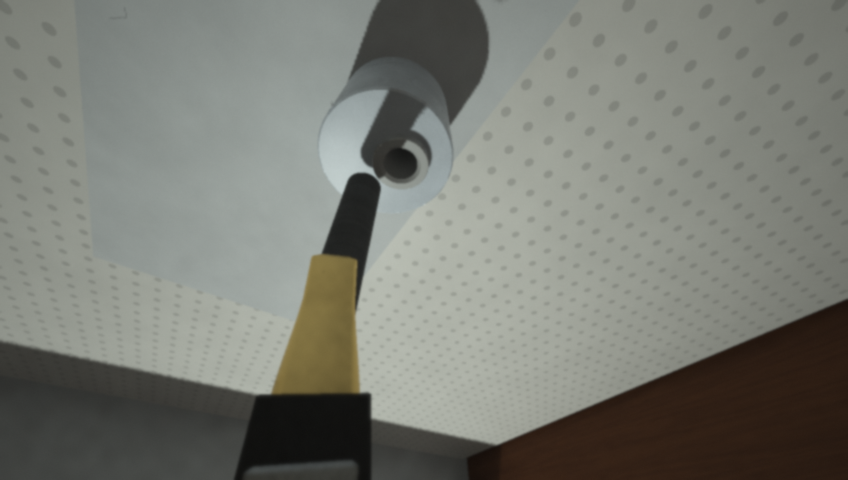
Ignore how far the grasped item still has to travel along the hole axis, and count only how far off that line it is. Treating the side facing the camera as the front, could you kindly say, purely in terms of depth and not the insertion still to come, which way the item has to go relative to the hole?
Toward the front
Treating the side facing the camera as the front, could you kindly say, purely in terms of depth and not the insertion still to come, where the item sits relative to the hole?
Behind it
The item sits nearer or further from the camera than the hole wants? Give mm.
Further, 10.0 mm.
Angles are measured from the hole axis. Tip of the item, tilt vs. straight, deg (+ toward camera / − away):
2.0°
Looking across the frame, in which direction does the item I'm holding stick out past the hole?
To the left.
